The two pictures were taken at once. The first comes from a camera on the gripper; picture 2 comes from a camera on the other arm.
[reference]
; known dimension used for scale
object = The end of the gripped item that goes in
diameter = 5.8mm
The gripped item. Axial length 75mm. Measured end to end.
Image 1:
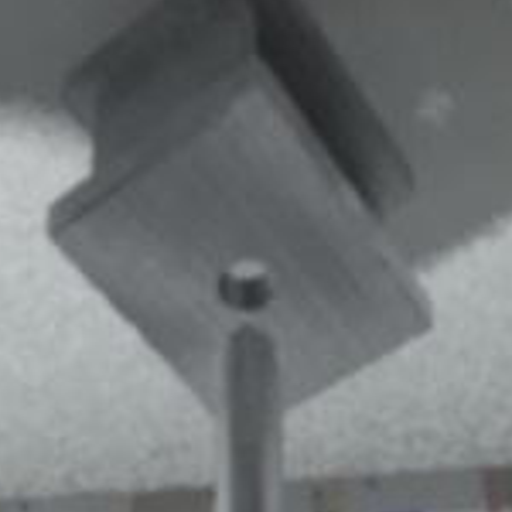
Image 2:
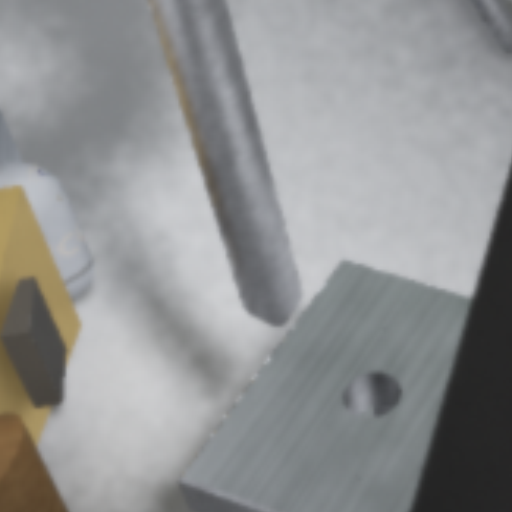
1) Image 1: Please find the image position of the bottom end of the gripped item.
[246, 331]
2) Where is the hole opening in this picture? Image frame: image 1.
[246, 286]
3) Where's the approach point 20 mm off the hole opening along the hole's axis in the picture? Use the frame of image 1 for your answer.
[249, 415]
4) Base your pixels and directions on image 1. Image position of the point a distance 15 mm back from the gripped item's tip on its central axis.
[248, 441]
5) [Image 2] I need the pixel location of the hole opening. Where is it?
[372, 394]
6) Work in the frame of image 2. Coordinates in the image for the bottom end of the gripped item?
[278, 319]
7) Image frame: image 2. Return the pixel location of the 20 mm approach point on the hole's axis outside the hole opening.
[342, 265]
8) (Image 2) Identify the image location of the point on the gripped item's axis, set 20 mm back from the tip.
[235, 167]
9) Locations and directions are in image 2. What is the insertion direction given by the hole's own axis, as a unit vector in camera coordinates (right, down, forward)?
[0.03, 0.71, 0.70]
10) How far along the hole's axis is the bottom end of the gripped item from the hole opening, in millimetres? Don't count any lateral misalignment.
16.8 mm
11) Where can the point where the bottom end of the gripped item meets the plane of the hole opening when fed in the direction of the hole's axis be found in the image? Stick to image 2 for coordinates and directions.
[309, 426]
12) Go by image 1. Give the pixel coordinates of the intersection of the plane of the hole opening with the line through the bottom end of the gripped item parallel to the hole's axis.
[244, 223]
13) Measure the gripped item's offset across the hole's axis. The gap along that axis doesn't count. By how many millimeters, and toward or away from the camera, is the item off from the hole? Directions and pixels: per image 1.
7.2 mm toward the camera.
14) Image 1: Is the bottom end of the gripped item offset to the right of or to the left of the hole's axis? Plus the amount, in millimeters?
0.1 mm left
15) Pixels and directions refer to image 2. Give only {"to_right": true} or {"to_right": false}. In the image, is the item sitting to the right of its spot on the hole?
{"to_right": false}
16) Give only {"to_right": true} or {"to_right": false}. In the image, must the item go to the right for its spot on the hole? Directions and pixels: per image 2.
{"to_right": true}
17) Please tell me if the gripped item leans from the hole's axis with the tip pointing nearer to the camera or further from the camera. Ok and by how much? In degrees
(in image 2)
0 deg
